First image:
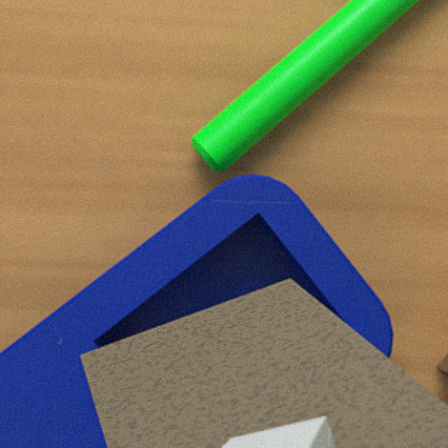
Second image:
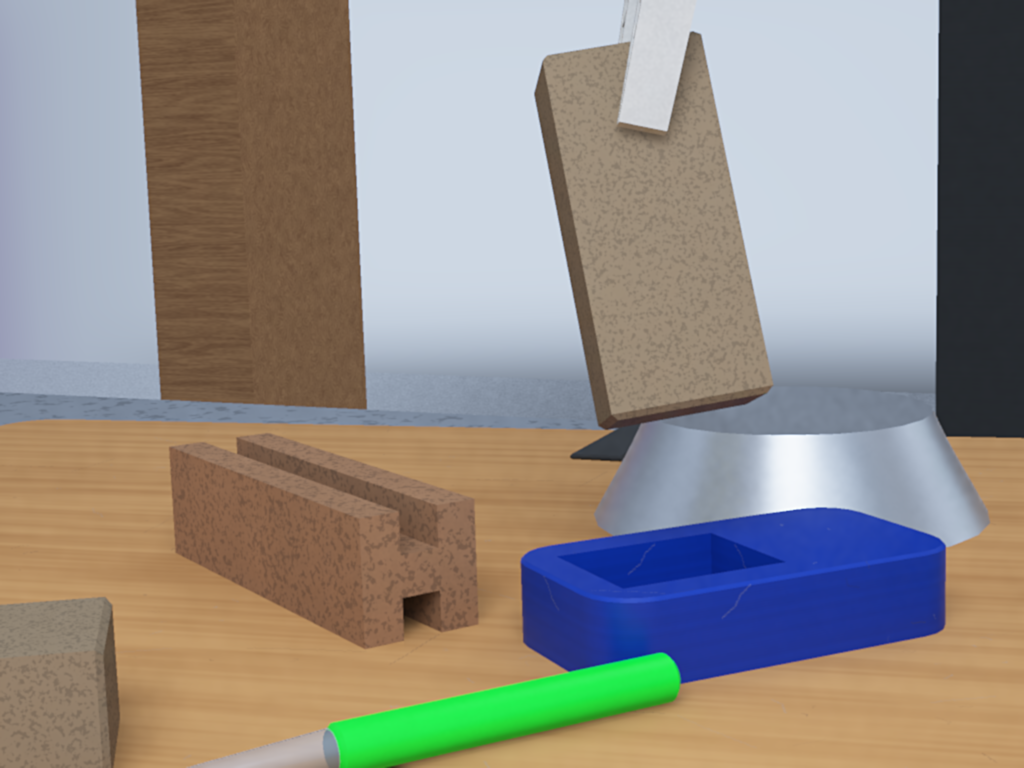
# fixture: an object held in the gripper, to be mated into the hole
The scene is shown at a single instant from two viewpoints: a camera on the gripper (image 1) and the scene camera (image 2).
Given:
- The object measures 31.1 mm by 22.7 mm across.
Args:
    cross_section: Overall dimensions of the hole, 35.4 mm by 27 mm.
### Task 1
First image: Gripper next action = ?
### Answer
Swing the object's back end 12.1 degrees left and 12.3 degrees up in the image, pivoting on its tip. Twist it 20.0 degrees counterclockwise, as seen from its back end. Move the object 2.6 mm right and 5.0 mm up in the image. Then guide it straight in.
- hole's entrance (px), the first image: (225, 336)
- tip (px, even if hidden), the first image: (209, 384)
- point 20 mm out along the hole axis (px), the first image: (227, 345)
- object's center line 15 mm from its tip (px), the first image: (232, 421)
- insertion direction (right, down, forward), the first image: [-0.15, 0.10, 0.98]
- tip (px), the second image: (684, 412)
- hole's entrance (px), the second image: (669, 559)
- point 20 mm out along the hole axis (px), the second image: (667, 457)
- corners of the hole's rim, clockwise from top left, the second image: (556, 556), (710, 532), (786, 562), (623, 588)
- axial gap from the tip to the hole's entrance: 28.0 mm
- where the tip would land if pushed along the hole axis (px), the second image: (686, 553)
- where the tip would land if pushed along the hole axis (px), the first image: (210, 366)
